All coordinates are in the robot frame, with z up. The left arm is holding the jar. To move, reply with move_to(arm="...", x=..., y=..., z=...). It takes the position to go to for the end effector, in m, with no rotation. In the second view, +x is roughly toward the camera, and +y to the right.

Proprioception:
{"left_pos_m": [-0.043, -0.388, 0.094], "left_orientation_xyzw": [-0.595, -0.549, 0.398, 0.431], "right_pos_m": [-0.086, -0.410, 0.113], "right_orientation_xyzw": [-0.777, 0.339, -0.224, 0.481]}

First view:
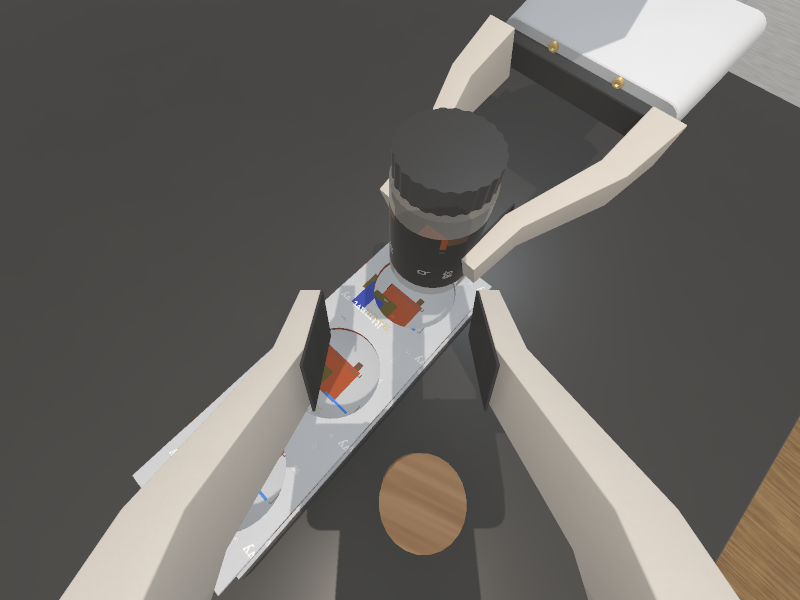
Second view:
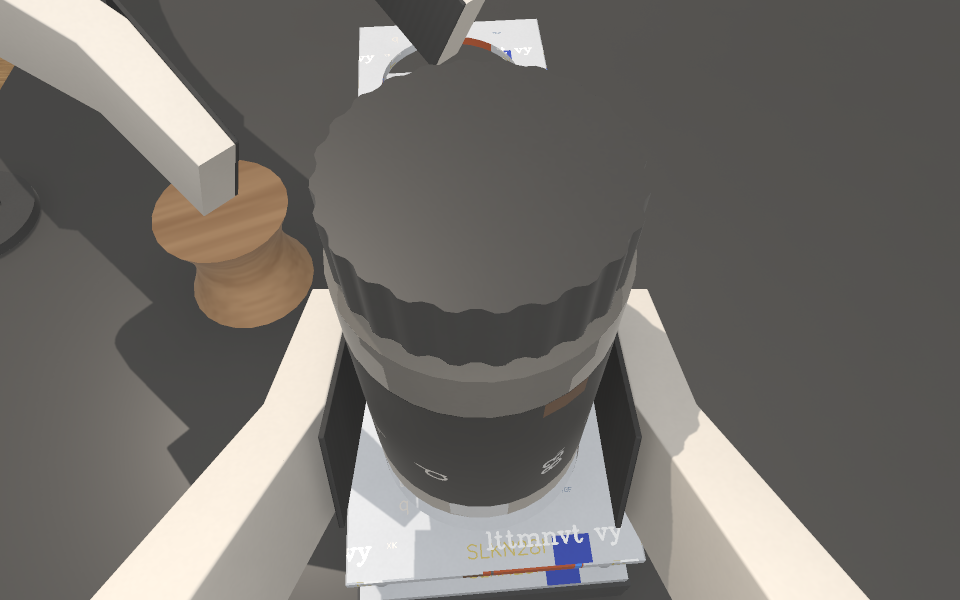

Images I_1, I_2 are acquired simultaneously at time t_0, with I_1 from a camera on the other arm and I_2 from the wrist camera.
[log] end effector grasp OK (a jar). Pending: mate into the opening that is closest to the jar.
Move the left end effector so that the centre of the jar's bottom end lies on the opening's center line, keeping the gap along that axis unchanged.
move_to(arm="left", x=-0.051, y=-0.387, z=0.094)
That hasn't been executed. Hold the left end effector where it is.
move_to(arm="left", x=-0.043, y=-0.388, z=0.094)
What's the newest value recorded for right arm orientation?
[-0.777, 0.339, -0.224, 0.481]
